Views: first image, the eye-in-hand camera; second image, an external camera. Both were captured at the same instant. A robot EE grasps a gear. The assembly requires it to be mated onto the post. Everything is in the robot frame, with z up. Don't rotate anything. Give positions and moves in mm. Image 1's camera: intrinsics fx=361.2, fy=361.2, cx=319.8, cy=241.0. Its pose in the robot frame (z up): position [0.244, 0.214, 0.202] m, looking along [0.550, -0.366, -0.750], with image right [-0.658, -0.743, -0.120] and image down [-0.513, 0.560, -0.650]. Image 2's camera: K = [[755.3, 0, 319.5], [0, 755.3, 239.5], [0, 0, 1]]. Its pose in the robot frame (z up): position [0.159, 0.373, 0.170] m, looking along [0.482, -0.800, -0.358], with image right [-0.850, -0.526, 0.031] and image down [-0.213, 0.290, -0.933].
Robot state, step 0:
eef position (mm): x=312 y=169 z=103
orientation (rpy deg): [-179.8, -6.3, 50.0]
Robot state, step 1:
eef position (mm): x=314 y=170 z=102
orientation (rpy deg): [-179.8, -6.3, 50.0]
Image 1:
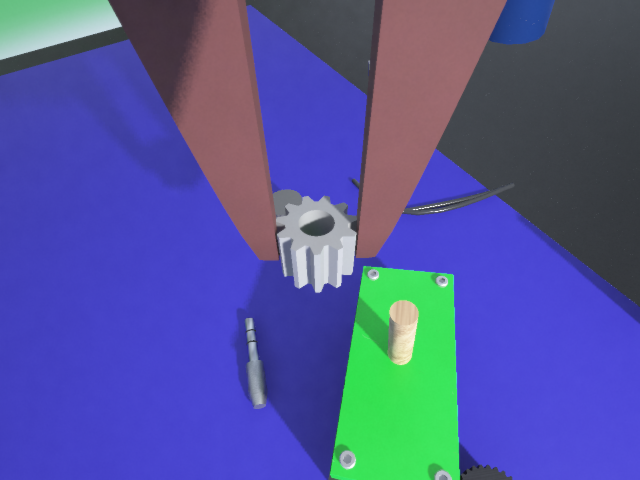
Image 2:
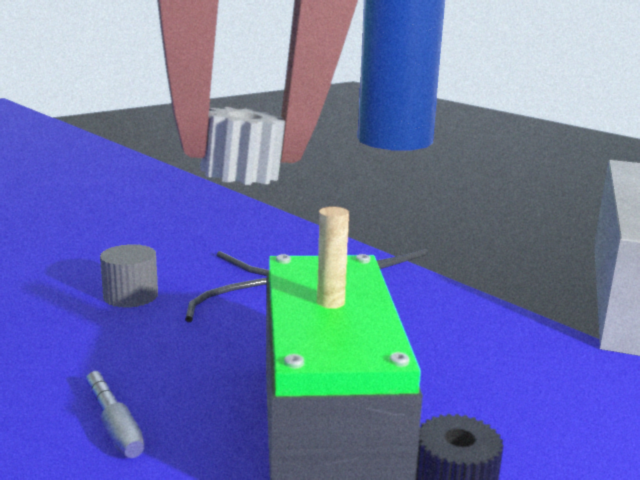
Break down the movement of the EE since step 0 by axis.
x=2 y=1 z=-1
